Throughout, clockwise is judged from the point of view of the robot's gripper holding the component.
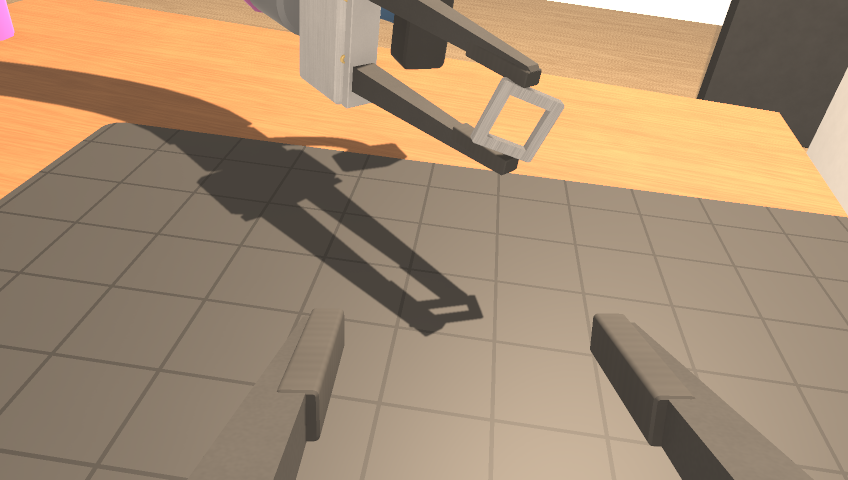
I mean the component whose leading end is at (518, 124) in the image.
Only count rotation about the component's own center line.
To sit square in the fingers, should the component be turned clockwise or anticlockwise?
Clockwise
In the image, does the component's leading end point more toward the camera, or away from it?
Toward
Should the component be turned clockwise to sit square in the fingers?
Yes
